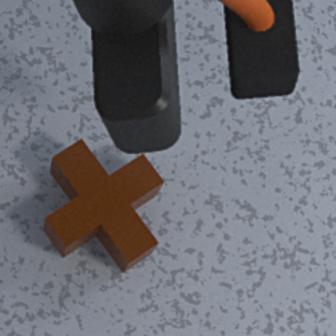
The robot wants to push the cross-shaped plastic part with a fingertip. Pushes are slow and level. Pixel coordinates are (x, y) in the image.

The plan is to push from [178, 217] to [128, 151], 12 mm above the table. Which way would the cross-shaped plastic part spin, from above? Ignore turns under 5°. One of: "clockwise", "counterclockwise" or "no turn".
counterclockwise
